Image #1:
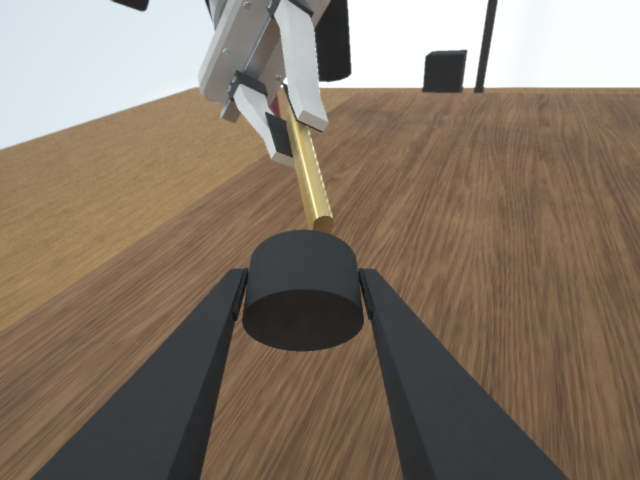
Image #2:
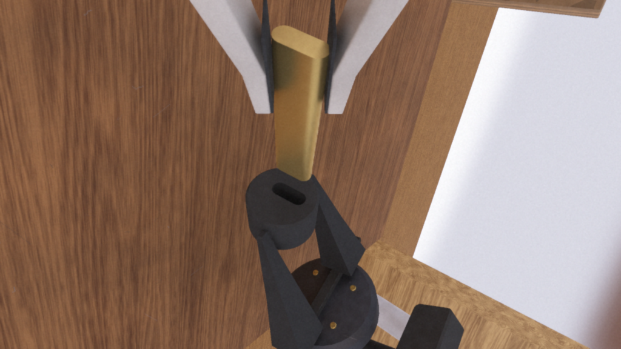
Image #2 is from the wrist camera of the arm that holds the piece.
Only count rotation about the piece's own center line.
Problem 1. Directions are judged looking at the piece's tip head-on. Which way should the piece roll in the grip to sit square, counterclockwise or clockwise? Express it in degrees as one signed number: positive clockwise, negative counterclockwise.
30

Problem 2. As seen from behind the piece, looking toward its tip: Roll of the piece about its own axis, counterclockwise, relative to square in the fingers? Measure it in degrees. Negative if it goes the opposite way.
-30
